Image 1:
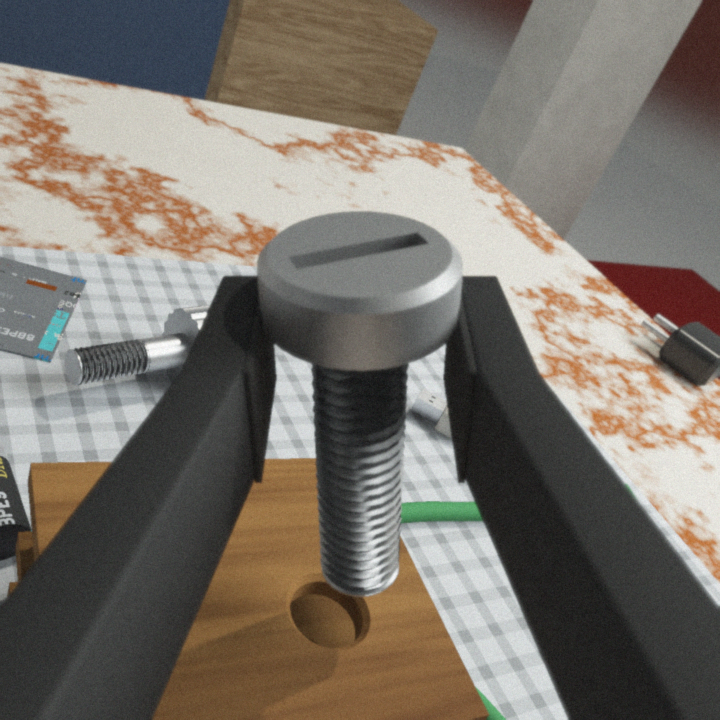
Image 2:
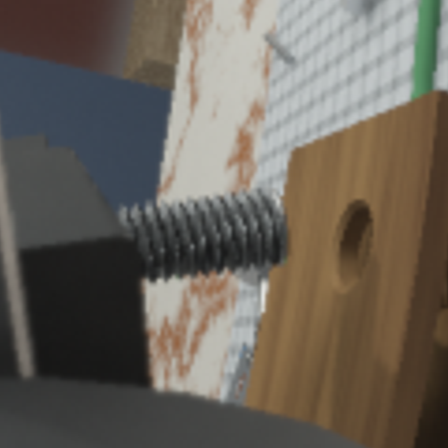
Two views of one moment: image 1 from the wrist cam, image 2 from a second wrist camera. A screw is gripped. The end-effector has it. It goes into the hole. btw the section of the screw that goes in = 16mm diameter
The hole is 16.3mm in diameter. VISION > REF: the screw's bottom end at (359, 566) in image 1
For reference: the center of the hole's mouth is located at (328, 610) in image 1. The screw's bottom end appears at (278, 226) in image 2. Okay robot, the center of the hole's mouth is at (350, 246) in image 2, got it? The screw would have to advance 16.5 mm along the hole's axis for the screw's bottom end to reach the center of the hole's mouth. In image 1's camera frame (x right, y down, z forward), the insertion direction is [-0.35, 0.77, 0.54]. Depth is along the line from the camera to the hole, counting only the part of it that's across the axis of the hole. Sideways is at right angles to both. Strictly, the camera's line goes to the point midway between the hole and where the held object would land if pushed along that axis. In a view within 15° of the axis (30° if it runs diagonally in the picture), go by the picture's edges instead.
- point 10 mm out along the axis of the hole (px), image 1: (344, 580)
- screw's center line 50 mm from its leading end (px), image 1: (359, 362)
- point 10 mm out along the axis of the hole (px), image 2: (305, 235)
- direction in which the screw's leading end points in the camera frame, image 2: [0.99, -0.13, -0.06]
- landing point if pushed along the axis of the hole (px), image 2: (353, 243)
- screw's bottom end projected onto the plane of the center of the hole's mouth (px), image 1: (332, 615)
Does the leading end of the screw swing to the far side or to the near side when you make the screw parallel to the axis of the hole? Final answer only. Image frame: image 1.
near side
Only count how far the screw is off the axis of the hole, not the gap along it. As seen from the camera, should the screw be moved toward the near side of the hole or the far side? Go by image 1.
far
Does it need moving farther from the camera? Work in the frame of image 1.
Yes.
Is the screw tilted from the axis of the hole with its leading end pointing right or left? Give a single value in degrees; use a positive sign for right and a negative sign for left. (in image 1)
19
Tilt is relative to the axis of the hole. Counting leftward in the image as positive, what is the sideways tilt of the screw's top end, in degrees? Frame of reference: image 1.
19°
